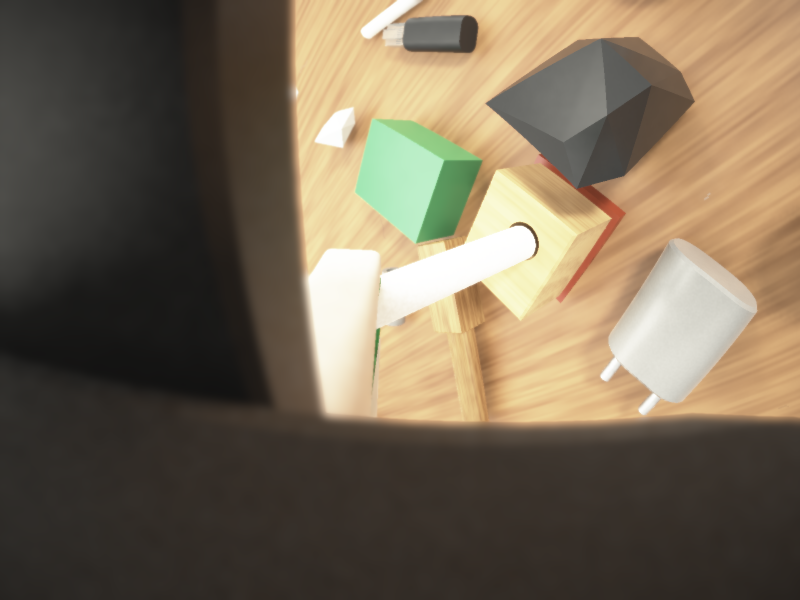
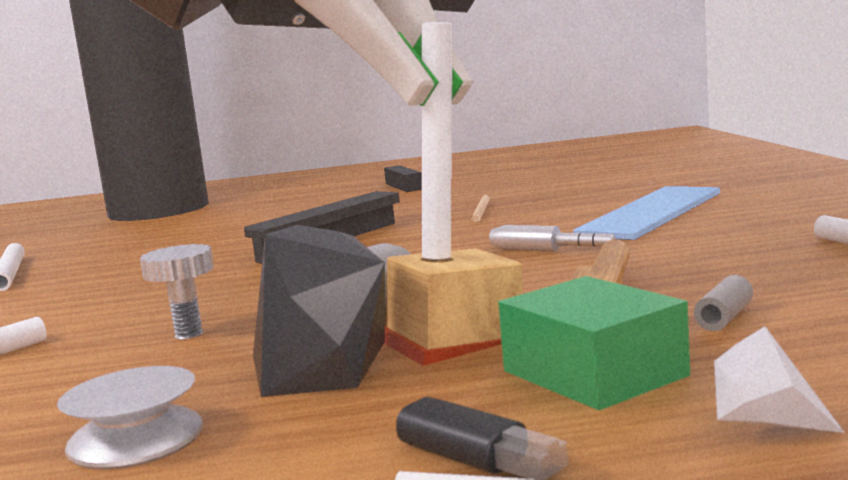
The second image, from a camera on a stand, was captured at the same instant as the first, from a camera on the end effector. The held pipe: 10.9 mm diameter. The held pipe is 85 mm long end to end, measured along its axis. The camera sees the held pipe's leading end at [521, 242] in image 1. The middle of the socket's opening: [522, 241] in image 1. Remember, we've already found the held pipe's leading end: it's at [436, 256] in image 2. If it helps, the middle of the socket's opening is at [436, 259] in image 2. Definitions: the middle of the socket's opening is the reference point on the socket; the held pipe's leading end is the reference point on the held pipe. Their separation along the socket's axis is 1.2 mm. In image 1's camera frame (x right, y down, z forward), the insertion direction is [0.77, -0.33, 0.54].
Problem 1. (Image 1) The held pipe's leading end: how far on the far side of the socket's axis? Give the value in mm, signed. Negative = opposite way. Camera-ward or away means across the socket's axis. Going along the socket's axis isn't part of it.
0
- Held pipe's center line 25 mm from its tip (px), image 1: [468, 264]
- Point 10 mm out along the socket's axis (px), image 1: [503, 248]
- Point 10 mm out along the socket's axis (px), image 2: [437, 232]
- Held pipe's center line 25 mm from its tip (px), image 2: [436, 189]
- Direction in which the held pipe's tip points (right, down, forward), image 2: [0.00, 0.98, 0.17]
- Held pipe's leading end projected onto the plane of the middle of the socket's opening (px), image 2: [436, 259]
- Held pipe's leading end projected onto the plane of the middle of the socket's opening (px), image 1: [523, 241]
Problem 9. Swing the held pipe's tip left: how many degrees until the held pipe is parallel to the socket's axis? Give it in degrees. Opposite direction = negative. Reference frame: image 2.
0
